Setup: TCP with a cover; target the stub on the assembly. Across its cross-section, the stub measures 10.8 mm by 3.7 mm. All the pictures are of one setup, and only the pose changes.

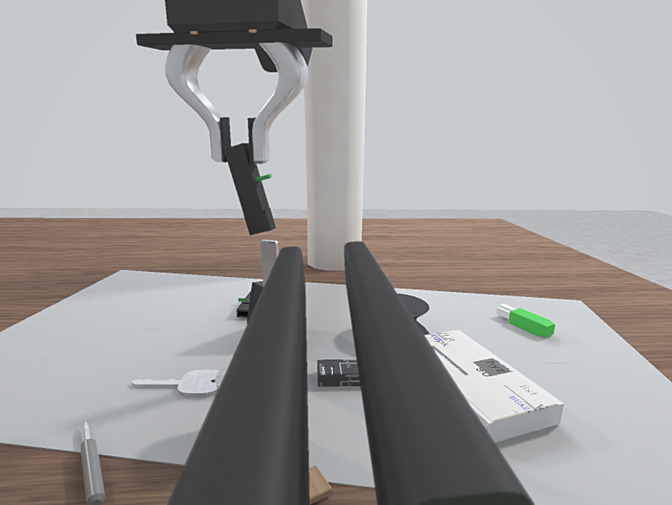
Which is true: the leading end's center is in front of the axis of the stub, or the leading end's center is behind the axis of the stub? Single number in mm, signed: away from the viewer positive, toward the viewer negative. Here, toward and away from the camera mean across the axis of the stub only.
-10

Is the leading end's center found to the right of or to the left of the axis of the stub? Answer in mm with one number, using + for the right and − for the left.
-3

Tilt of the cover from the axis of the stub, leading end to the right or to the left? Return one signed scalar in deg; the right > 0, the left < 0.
13
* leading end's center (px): [263, 231]
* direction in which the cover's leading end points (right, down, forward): [0.26, 0.95, 0.17]
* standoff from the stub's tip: 9 mm

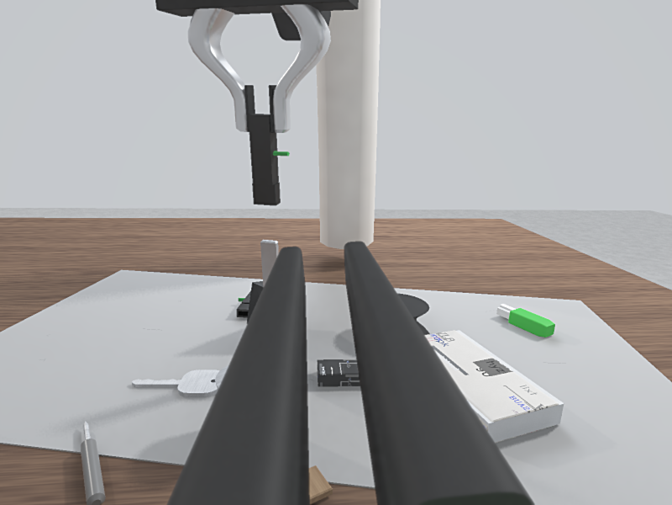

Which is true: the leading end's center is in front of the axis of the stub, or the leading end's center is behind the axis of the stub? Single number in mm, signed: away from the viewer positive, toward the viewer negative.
0

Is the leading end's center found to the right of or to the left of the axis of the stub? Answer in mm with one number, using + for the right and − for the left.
0

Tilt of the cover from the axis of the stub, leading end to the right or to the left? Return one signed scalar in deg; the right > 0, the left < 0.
0
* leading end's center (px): [267, 203]
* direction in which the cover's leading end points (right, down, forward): [0.00, 0.93, 0.36]
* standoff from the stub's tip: 25 mm

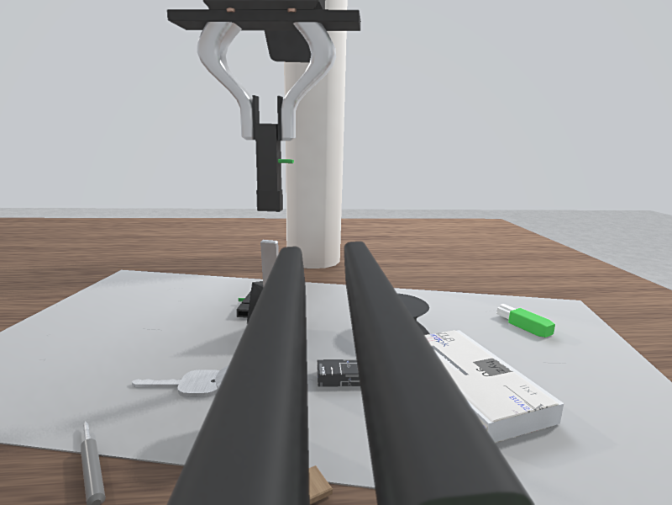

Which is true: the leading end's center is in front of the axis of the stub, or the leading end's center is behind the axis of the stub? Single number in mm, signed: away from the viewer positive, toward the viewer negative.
4

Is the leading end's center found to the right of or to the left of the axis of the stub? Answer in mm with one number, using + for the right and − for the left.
2

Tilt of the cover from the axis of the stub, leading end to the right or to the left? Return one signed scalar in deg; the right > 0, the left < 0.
-2
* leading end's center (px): [270, 210]
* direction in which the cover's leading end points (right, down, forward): [-0.02, 0.96, 0.28]
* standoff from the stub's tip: 19 mm

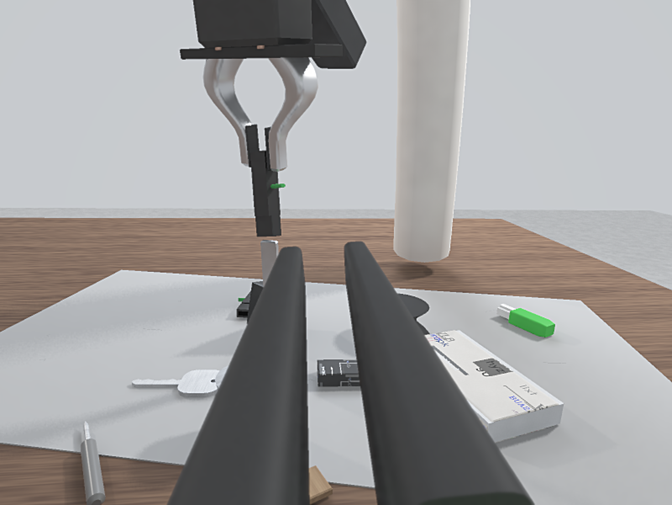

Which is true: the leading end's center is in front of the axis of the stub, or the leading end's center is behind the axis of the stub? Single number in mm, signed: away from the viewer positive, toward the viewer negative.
0

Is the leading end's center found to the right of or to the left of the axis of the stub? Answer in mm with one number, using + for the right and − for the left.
0

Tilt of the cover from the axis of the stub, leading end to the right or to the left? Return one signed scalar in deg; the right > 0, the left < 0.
1
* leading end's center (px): [269, 236]
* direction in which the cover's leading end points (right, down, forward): [0.05, 0.99, 0.10]
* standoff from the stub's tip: 3 mm

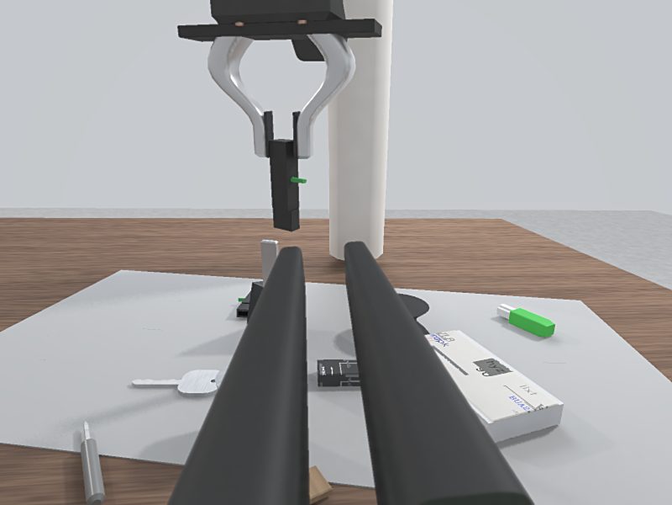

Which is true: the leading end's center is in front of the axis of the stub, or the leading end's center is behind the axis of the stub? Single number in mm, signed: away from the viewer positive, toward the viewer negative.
-8

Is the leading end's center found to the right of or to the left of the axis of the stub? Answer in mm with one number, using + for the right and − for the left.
11

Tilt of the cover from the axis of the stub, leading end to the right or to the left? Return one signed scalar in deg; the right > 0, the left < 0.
0
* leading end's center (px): [286, 228]
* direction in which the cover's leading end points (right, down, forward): [0.00, 0.93, 0.36]
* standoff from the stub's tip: 11 mm

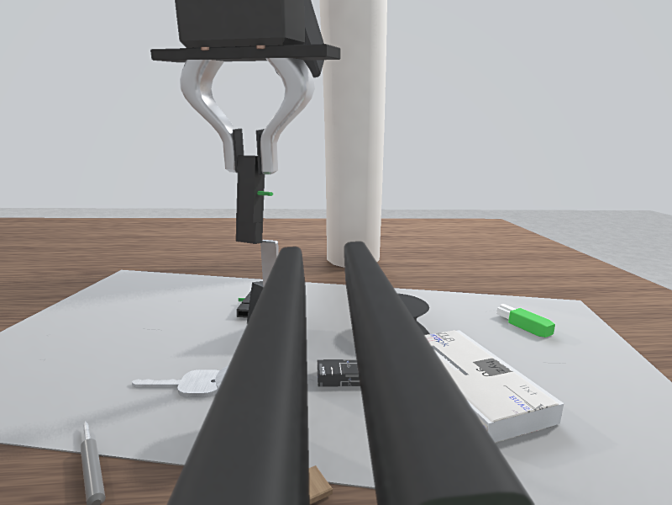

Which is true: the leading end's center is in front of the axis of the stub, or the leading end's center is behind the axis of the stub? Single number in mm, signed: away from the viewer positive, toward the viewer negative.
-4

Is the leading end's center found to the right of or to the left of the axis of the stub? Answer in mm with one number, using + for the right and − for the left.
-13

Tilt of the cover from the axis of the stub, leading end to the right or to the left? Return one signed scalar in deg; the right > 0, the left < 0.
-6
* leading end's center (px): [248, 242]
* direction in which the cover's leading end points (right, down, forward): [-0.06, 0.99, 0.15]
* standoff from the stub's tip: 1 mm
